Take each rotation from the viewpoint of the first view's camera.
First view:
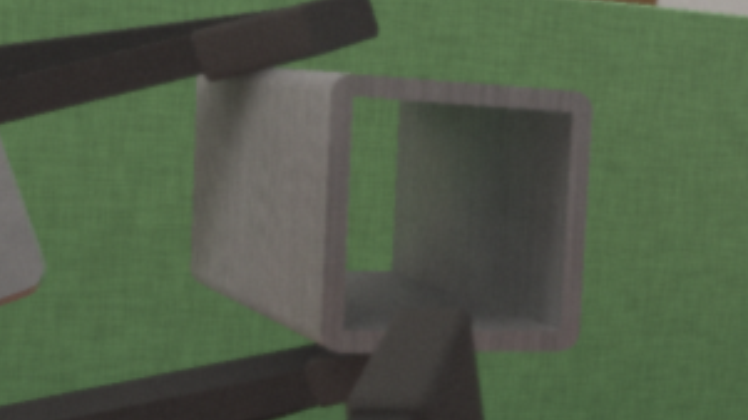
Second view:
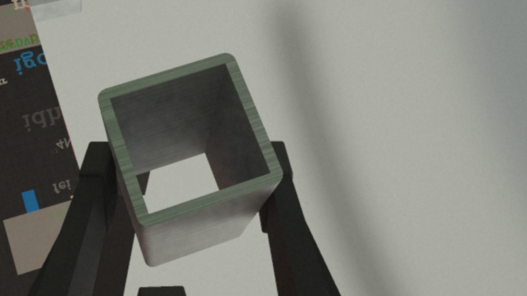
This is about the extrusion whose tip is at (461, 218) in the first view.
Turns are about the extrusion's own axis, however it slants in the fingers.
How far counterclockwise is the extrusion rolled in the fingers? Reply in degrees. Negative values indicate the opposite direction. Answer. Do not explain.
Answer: -20
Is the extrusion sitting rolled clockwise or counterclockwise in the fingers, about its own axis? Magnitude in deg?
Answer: clockwise, 20 degrees
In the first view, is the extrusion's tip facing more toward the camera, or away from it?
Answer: toward
